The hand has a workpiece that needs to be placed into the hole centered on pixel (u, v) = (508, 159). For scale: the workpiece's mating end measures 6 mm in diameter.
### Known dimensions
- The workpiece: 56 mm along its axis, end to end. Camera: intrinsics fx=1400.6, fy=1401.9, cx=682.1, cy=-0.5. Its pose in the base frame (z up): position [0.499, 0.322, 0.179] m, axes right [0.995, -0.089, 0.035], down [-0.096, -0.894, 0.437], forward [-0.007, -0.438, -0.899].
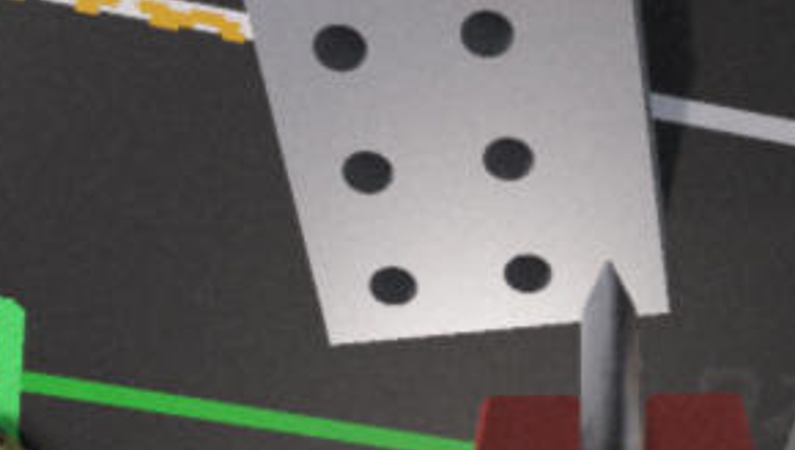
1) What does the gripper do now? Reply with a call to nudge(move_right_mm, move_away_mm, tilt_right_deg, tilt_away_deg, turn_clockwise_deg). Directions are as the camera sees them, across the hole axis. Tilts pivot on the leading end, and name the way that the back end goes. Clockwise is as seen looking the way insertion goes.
nudge(-13.1, 4.6, -1, 0, 0)
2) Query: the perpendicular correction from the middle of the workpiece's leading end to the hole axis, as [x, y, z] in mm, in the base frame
[-13.7, -2.0, 0.0]
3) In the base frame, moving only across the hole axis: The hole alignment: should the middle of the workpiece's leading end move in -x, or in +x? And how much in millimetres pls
14 mm -x
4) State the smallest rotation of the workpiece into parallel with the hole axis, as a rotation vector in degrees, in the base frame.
[0, -1, 0]
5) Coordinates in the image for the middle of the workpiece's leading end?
[608, 263]
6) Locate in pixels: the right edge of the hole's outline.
[534, 161]
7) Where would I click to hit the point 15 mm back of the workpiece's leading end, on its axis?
[610, 351]
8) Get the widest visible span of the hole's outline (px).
52
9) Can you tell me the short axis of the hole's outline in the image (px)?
44
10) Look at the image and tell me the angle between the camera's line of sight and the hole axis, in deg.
33
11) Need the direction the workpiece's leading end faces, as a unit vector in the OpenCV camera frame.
[-0.06, -0.44, 0.90]
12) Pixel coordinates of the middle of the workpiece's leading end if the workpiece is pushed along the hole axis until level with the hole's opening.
[610, 136]
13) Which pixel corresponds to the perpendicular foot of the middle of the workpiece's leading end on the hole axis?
[490, 289]
